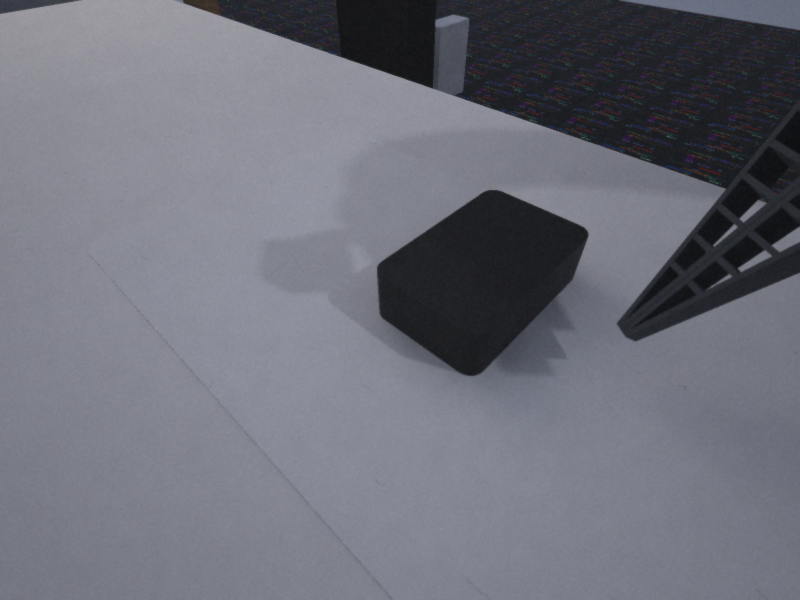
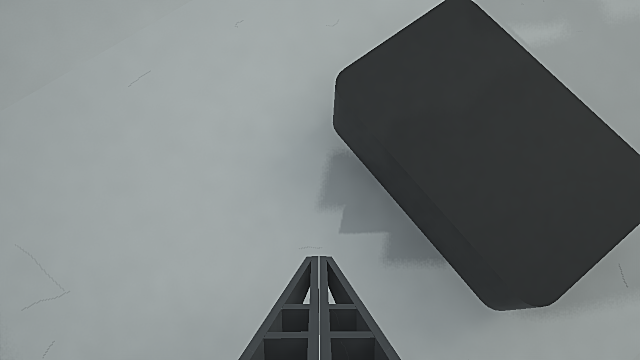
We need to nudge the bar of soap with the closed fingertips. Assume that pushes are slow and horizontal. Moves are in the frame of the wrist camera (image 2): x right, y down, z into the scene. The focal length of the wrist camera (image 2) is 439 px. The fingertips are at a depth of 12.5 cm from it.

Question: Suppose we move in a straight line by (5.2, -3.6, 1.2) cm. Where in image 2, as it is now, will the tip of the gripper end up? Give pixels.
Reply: (485, 145)

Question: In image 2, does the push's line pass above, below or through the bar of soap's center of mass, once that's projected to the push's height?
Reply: Through it

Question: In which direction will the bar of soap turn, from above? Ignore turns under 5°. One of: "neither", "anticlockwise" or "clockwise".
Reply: neither
